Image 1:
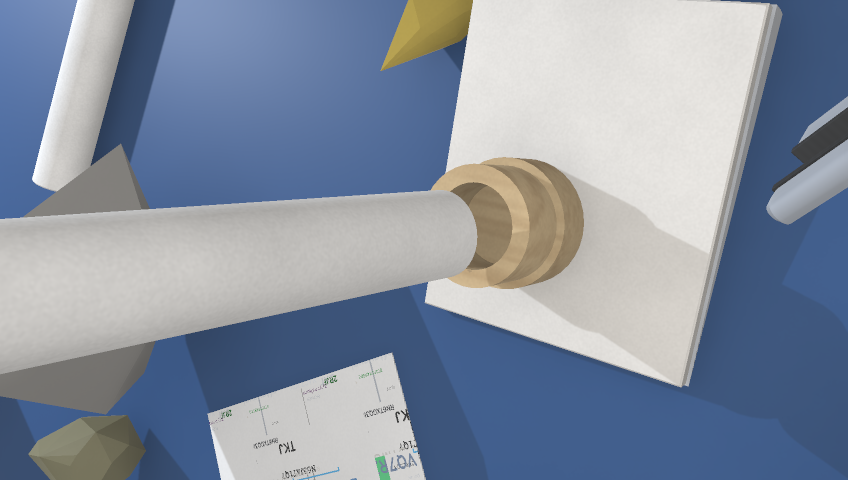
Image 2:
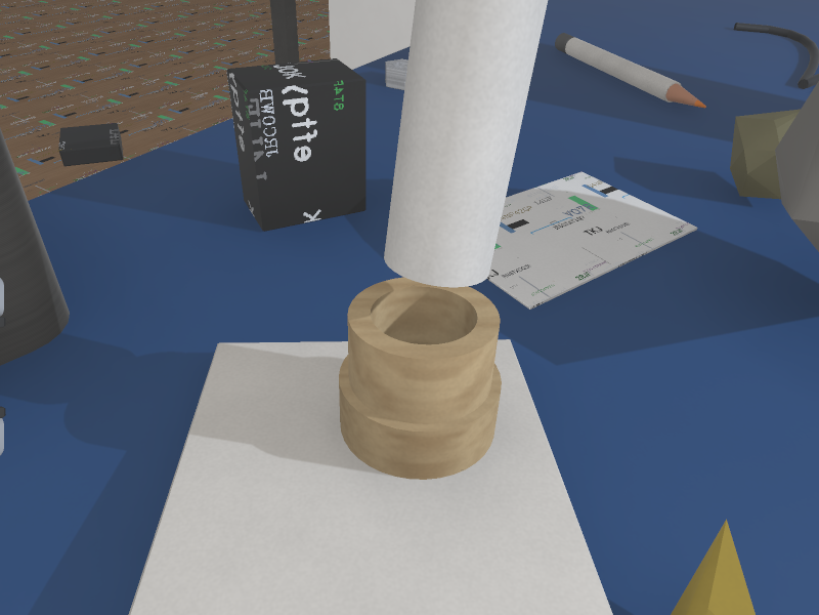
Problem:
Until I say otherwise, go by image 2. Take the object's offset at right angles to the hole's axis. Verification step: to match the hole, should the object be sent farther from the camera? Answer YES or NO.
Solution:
NO

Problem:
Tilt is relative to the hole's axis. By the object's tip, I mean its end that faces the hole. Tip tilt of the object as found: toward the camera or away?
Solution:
As found, the tip is tilted 4° toward the camera.

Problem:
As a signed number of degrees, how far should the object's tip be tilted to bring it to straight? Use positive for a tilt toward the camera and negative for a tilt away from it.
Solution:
-4°

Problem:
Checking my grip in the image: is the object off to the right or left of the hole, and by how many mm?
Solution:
Right, 1.8 mm

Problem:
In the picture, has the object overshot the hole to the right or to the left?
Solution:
It has overshot to the right.

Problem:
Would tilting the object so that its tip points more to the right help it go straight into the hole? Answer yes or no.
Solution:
yes
